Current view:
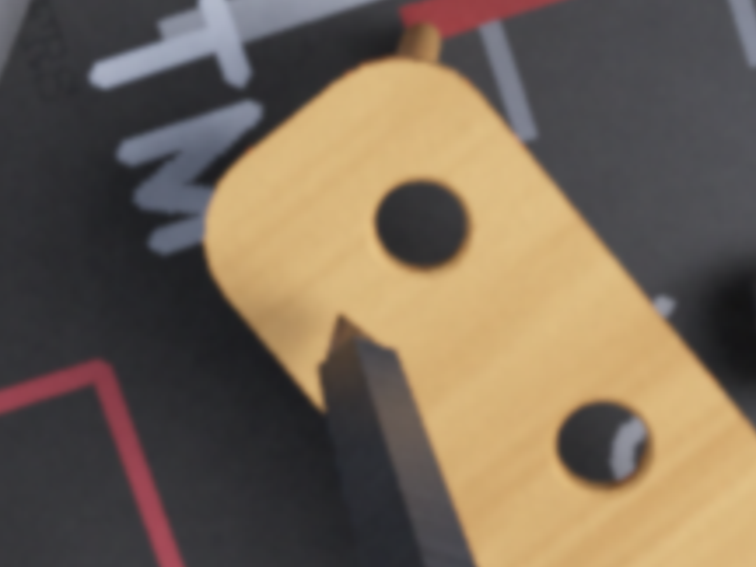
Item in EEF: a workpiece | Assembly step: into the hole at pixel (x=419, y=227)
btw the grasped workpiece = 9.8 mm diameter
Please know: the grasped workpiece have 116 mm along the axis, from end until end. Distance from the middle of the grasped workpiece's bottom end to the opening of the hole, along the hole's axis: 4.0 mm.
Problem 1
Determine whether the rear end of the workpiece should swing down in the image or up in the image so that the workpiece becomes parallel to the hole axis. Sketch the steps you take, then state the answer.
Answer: Leading end at (341,317)
50 mm back along its center line: (394,491)
If it were straight, that would be at (301,462)
The difference has a component of 32.0 px down in the image
At about 10.86 px/mm, that's 32.0 / 10.86 = 2.9 mm
Its rear end leans asin(2.9 / 50) = 3° that way, so its leading end points up in the image
=> up
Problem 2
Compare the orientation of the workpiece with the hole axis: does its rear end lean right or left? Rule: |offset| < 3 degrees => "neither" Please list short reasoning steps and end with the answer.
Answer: Leading end at (341,317)
50 mm back along its center line: (394,491)
If it were straight, that would be at (301,462)
The difference has a component of 92.8 px right
At about 11.22 px/mm, that's 92.8 / 11.22 = 8.3 mm
Its rear end leans asin(8.3 / 50) = 10° that way, so its leading end points left
=> right
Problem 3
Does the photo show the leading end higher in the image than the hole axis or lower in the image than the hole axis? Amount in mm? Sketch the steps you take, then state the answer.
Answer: Leading end at (341,317), hole at (419,227)
Gap along the axis ≈ 4.0 mm
Pushed straight in, it lands at (343,308)
Its miss has a component of 80.3 px down in the image
Scale that way ≈ 8.6 px/mm
Offset = 80.3 / 8.6 = 9.3 mm
=> 9.3 mm lower
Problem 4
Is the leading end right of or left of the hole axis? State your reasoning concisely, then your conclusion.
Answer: Leading end at (341,317), hole at (419,227)
Gap along the axis ≈ 4.0 mm
Pushed straight in, it lands at (343,308)
Its miss has a component of 76.2 px left
Scale that way ≈ 8.78 px/mm
Offset = 76.2 / 8.78 = 8.7 mm
=> left
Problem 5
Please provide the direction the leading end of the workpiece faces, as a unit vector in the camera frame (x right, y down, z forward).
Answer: [-0.17, -0.17, 0.97]
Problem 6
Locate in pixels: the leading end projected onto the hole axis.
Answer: (418,235)
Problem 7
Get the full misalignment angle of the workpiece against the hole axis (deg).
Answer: 10
